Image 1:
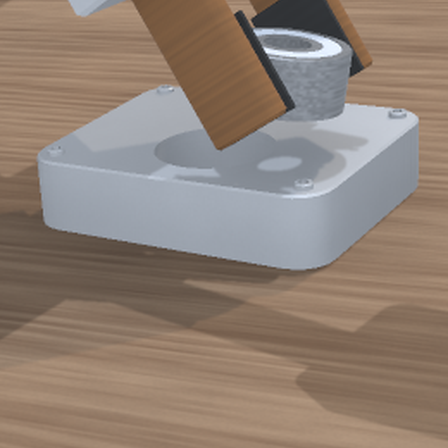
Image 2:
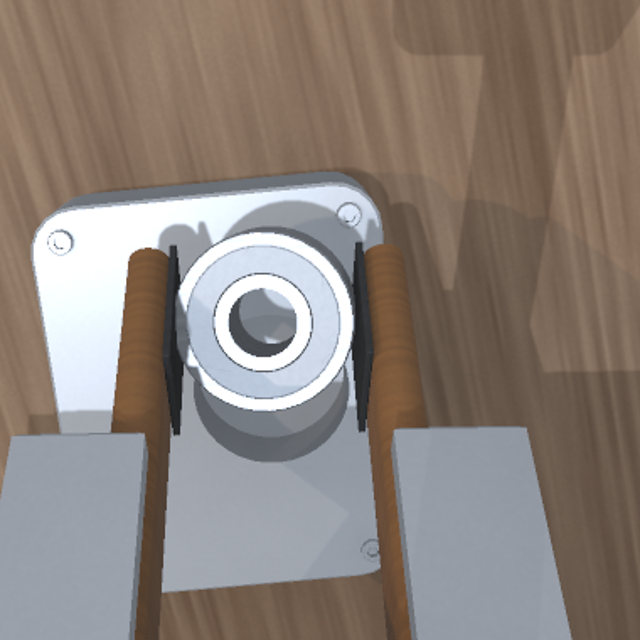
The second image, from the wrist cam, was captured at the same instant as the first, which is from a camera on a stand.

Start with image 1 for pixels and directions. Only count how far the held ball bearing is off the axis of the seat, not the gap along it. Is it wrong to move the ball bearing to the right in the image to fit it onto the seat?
Yes
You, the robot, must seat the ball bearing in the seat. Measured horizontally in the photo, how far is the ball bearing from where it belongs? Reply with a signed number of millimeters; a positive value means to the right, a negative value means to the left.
+14 mm
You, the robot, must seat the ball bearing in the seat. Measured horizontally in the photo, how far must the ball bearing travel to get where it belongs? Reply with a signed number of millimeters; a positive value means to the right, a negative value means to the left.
-14 mm
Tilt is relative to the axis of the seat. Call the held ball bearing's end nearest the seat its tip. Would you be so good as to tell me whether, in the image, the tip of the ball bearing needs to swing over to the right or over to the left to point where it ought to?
It needs to swing 9° over to the right.
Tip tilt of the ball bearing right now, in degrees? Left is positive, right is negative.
+9°
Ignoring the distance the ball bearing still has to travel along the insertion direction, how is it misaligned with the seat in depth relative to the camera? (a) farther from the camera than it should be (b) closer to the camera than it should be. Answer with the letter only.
b
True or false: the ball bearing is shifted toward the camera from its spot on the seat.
True
